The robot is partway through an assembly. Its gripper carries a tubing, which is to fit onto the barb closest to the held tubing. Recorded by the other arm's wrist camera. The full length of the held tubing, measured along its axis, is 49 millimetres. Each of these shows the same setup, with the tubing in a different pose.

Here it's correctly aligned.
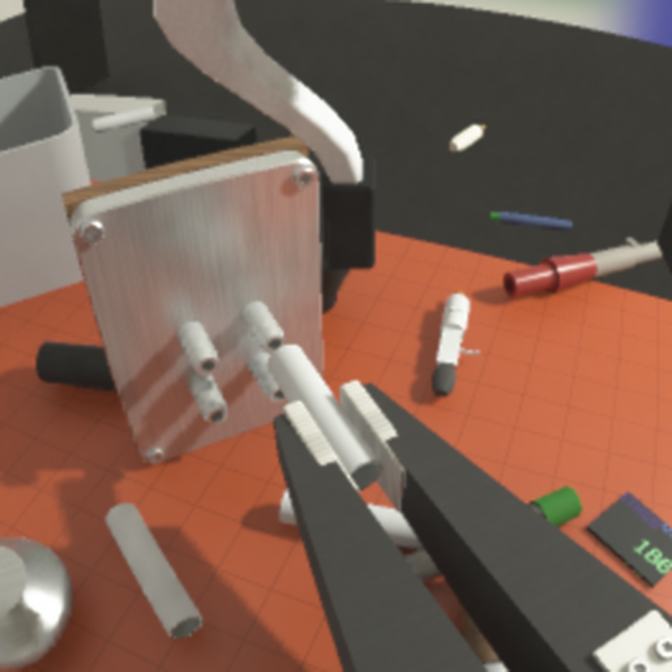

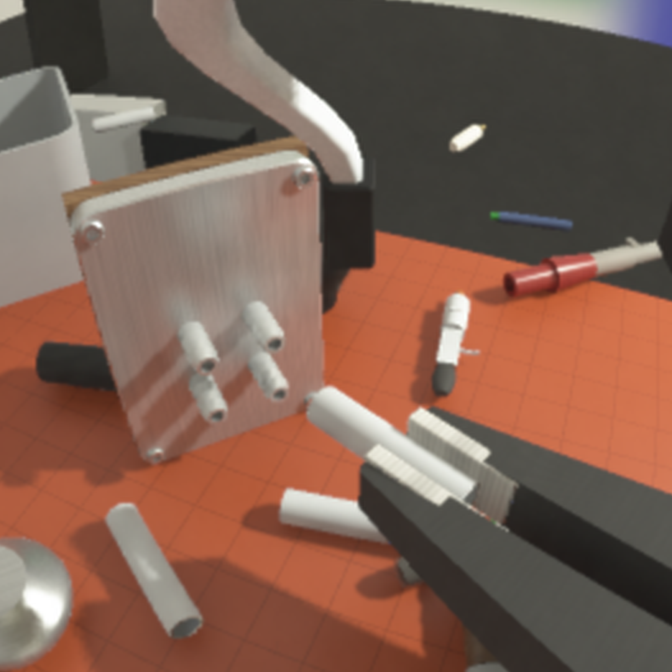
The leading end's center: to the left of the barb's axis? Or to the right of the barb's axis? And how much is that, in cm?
0.16 cm right
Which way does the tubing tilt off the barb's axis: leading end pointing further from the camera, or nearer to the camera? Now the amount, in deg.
8 degrees nearer
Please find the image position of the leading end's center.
[321, 404]
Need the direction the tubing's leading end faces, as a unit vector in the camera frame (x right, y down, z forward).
[-0.75, -0.46, 0.48]
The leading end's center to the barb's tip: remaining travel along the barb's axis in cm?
3.02 cm

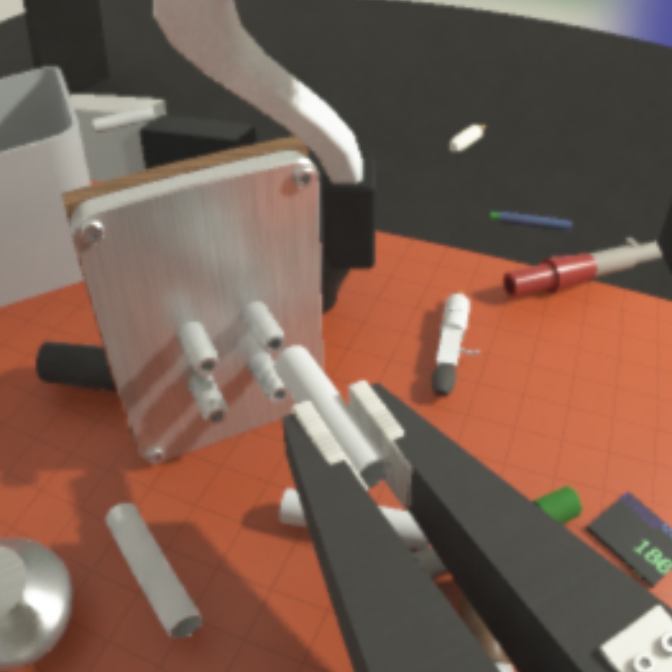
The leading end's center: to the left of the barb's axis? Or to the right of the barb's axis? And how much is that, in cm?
0.13 cm right
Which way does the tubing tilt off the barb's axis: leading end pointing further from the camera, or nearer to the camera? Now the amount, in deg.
0 degrees
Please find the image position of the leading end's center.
[290, 361]
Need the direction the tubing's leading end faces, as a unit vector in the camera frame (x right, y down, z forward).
[-0.49, -0.58, 0.65]
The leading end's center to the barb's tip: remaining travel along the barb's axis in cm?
0.72 cm
